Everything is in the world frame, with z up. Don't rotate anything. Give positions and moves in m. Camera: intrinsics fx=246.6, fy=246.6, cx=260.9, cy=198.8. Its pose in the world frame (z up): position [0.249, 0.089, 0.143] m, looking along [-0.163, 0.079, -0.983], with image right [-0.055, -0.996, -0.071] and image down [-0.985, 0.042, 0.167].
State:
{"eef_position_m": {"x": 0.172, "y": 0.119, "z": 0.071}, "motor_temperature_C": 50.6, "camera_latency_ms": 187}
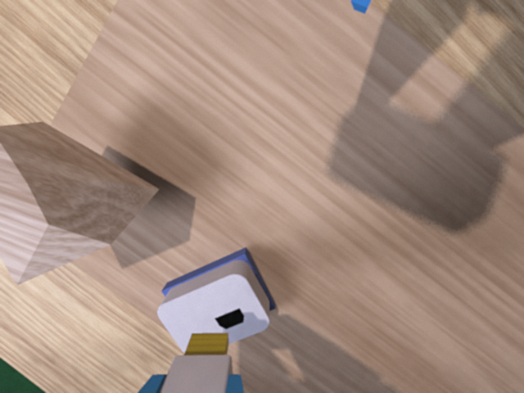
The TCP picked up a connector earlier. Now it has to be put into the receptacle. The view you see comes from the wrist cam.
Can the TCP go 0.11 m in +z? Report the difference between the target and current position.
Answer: {"x": 0.000, "y": 0.000, "z": 0.110}

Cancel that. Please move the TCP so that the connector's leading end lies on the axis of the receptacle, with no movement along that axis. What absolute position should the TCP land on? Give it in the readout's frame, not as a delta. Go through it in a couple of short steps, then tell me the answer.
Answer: Now at {"x": 0.172, "y": 0.119, "z": 0.071}
Move by {"x": -0.014, "y": -0.003, "z": -0.002}
x: 0.172 - 0.014 = 0.158
y: 0.119 - 0.003 = 0.116
z: 0.071 - 0.002 = 0.069
Final answer: {"x": 0.158, "y": 0.116, "z": 0.069}
